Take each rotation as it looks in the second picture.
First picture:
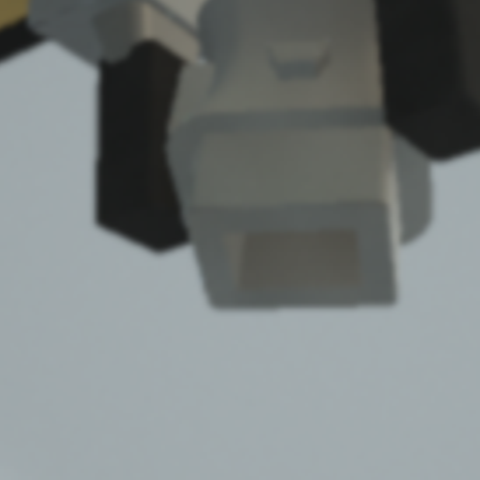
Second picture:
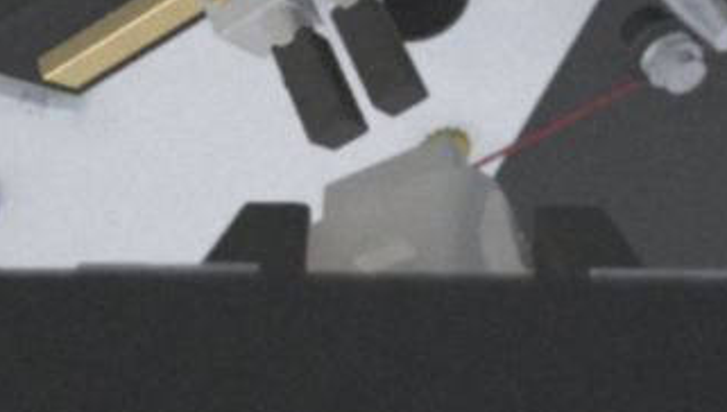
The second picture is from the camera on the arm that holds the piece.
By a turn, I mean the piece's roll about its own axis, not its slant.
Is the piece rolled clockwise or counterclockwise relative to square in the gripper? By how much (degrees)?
counterclockwise, 25°
